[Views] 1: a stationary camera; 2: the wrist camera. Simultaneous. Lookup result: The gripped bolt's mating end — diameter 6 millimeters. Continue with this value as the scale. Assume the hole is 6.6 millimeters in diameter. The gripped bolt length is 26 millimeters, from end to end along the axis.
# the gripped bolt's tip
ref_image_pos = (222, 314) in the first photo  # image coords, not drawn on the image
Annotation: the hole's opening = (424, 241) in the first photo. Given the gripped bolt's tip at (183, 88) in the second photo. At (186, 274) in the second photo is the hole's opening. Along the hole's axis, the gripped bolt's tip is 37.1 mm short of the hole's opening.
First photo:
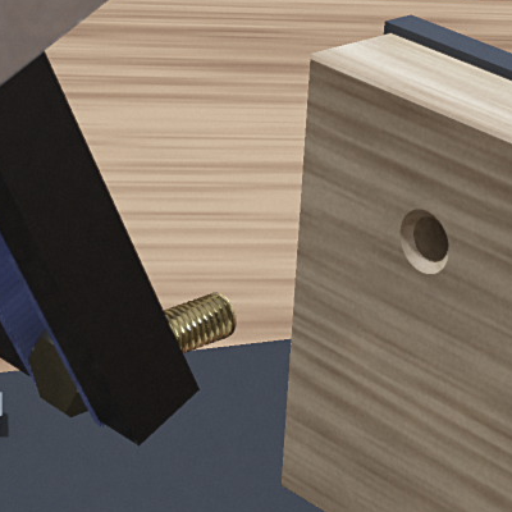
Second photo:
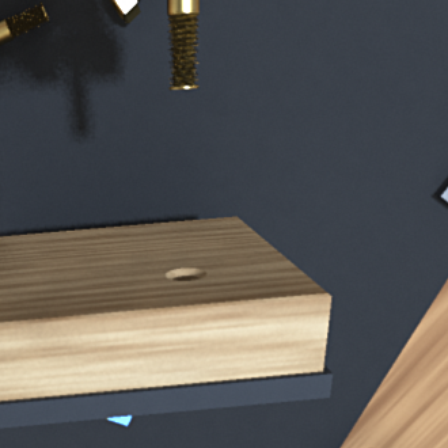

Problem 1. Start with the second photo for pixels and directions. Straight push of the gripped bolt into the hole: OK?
Yes. It's lined up and straight, so guide it straight in.
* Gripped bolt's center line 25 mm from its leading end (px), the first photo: (59, 372)
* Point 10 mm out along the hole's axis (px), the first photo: (373, 260)
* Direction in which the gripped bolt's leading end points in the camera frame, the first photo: [0.68, -0.27, 0.68]
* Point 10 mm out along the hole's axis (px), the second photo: (185, 229)
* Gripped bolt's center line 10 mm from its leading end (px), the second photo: (183, 28)
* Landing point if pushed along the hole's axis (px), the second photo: (186, 274)
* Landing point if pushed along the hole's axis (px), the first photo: (423, 241)
